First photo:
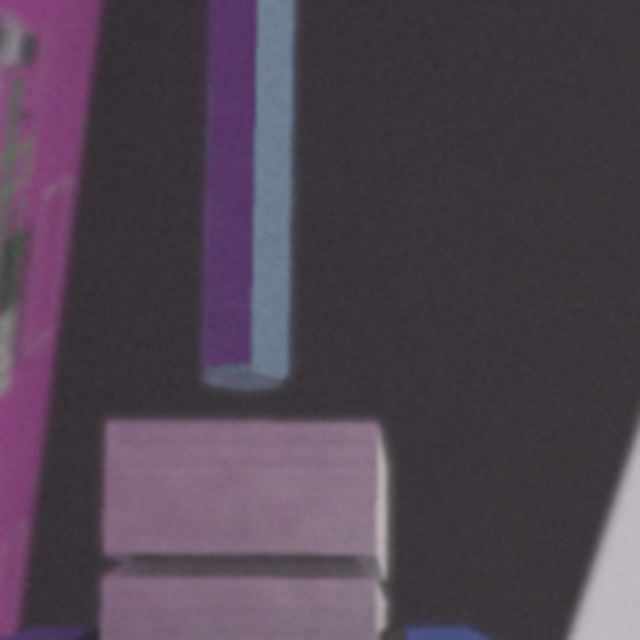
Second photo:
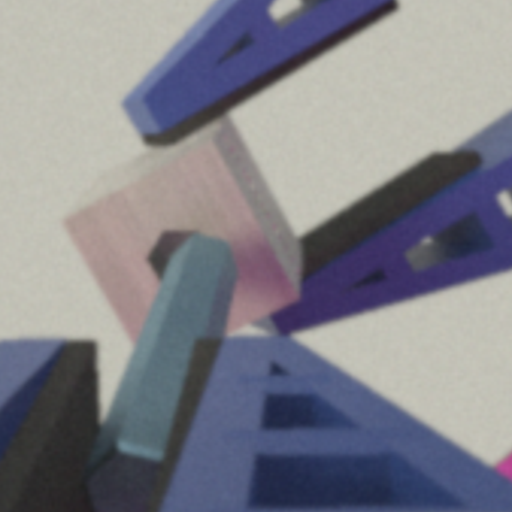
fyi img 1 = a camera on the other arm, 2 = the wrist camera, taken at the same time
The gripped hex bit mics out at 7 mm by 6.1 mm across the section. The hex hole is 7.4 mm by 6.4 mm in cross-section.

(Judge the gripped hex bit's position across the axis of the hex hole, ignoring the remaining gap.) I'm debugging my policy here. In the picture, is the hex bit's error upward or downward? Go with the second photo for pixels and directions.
Upward
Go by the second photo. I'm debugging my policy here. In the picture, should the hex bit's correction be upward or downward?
Downward
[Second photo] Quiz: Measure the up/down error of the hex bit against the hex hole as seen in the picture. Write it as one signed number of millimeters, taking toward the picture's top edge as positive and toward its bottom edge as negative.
+1 mm
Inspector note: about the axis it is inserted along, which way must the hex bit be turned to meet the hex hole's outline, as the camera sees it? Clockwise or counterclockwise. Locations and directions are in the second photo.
counterclockwise
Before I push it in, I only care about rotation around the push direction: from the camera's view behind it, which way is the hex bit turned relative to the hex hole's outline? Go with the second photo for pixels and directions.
Clockwise
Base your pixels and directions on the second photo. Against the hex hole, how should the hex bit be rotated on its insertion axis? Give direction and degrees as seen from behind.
Anticlockwise 13°
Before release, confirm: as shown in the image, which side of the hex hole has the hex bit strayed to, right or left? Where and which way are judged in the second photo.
Right
